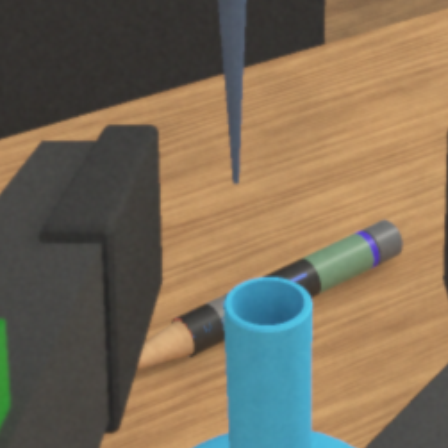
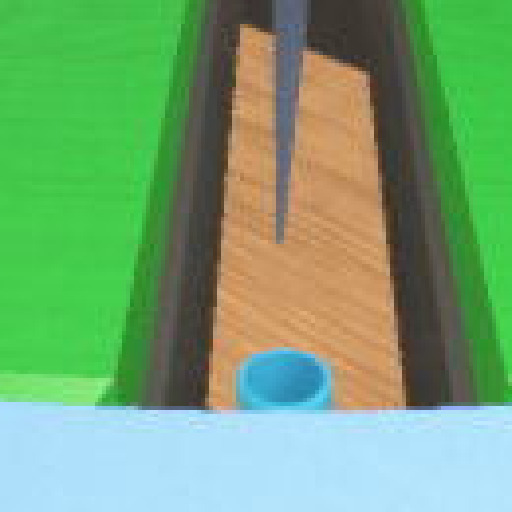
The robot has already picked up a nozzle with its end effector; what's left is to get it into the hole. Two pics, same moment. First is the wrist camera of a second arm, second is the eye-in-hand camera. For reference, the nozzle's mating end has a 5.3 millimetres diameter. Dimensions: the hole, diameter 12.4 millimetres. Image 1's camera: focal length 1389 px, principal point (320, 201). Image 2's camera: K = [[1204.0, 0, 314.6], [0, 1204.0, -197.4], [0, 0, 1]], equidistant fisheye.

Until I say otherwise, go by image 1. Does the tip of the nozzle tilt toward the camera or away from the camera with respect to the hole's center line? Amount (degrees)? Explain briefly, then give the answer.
Tip at (235, 182)
30 mm back along its center line: (232, 9)
If it were straight, that would be at (230, 12)
The difference has a component of 3.2 px away from the camera
At about 3.02 px/mm, that's 3.2 / 3.02 = 1.1 mm
Its rear end leans asin(1.1 / 30) = 2° that way, so its tip points toward the camera
Answer: toward, 2°
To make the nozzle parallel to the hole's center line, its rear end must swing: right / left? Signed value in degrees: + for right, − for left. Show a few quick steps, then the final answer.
Tip at (235, 182)
30 mm back along its center line: (232, 9)
If it were straight, that would be at (230, 12)
The difference has a component of 1.8 px right
At about 6.79 px/mm, that's 1.8 / 6.79 = 0.3 mm
Its rear end leans asin(0.3 / 30) = 1° that way, so its tip points left
Answer: -1
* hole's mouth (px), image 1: (267, 302)
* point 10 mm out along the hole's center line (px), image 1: (266, 254)
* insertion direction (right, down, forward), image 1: [-0.01, 0.83, 0.56]
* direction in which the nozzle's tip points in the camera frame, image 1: [-0.01, 0.85, 0.53]
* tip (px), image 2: (279, 240)
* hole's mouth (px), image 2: (284, 377)
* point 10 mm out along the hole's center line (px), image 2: (284, 330)
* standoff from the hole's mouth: 23.9 mm
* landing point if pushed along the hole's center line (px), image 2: (279, 358)
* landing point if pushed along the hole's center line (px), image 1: (239, 300)
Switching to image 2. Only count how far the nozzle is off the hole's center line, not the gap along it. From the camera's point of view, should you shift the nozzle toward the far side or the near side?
The near side
